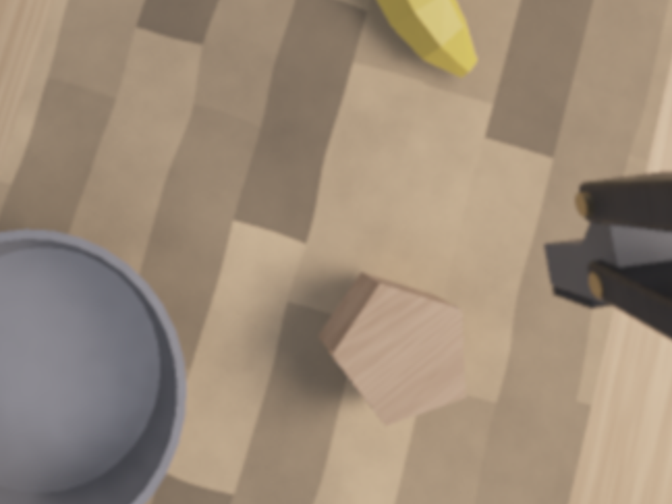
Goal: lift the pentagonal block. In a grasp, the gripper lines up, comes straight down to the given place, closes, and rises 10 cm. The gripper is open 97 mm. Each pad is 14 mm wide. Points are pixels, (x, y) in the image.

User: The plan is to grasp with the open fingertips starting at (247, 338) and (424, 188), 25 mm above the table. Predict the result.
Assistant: The fingers miss it, and close on air.
